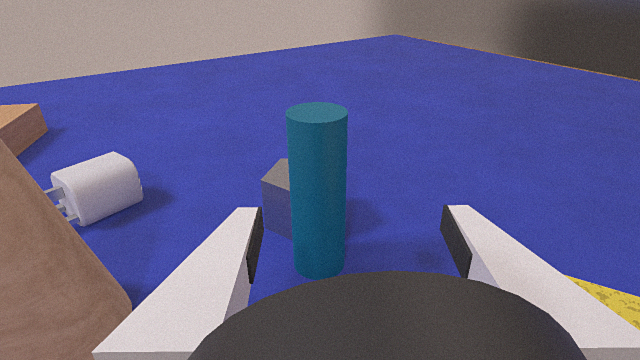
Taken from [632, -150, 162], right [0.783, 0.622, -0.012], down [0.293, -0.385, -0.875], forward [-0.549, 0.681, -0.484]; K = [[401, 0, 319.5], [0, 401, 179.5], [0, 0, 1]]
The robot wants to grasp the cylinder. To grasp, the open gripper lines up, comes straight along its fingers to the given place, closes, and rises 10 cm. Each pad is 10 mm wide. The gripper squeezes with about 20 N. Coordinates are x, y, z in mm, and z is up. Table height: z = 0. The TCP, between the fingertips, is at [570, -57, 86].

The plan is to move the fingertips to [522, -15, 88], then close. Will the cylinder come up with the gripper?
No

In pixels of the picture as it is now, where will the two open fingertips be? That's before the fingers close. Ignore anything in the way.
[252, 139] and [380, 137]

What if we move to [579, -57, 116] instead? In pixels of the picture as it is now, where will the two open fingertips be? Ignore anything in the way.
[275, 143] and [483, 140]

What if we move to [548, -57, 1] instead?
[244, 351] and [372, 350]

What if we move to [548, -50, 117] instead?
[221, 111] and [397, 109]

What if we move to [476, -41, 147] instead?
[119, 2] and [262, 0]

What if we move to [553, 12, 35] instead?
[339, 228] and [451, 226]

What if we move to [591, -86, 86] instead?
[235, 298] and [468, 296]

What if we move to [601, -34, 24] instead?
[367, 344] and [514, 342]
